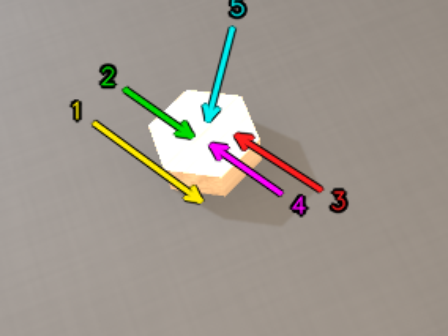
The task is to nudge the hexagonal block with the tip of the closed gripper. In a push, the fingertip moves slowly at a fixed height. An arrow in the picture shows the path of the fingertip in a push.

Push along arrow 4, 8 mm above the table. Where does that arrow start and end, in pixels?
From [280, 193] to [212, 145]

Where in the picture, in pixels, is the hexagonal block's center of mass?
[206, 142]

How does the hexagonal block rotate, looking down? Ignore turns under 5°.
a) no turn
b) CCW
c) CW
a
